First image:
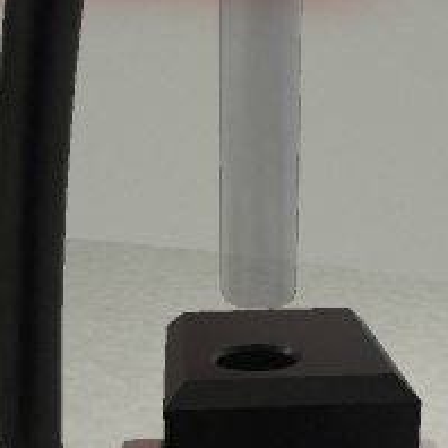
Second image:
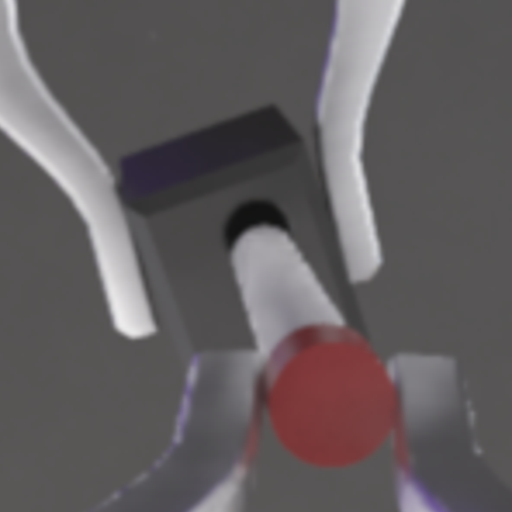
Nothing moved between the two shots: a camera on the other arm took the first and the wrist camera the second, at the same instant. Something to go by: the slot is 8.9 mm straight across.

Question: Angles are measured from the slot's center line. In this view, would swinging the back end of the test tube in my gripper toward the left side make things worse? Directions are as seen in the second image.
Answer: Yes
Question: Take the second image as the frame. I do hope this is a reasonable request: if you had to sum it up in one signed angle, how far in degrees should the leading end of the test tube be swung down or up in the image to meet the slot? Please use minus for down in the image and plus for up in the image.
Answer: +6°
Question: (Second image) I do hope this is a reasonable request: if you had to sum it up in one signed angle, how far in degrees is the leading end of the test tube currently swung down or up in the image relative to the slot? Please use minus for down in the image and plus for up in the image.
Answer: -6°
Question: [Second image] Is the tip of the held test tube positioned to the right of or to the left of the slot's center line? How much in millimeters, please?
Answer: 0.1 mm right
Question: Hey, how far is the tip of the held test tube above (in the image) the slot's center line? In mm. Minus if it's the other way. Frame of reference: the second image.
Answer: -1.9
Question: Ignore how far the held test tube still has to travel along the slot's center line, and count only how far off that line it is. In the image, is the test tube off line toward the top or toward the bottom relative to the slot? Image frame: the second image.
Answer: Toward the bottom
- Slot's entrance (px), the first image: (256, 357)
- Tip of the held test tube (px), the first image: (258, 297)
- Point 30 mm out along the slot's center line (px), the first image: (253, 74)
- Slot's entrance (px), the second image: (258, 232)
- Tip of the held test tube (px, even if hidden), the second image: (264, 257)
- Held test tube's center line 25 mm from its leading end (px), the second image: (277, 286)
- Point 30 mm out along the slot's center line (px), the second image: (284, 291)
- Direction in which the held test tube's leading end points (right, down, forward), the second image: [-0.11, -0.26, 0.96]
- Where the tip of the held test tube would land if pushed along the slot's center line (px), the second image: (259, 246)
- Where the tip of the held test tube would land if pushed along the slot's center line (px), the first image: (259, 352)
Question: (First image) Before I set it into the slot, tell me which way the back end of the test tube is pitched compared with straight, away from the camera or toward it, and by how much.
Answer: Toward the camera by 7°
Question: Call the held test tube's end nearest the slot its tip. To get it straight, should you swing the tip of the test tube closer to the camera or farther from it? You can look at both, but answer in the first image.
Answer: closer
